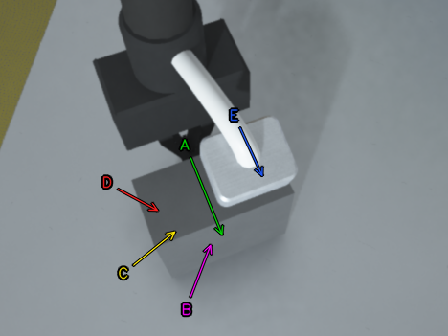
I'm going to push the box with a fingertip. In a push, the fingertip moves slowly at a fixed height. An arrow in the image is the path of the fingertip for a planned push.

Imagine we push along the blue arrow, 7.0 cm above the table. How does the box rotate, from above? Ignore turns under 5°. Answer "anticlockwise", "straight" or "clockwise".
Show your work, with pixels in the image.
The push goes from (240, 127) to (262, 175).
In the image, it goes mostly down.
The center of mass is at (215, 209). Projected to the push's height, it's at (214, 199).
The push's line passes right of the center of mass.
Pushing down, right of the center of mass, turns it clockwise.
Answer: clockwise
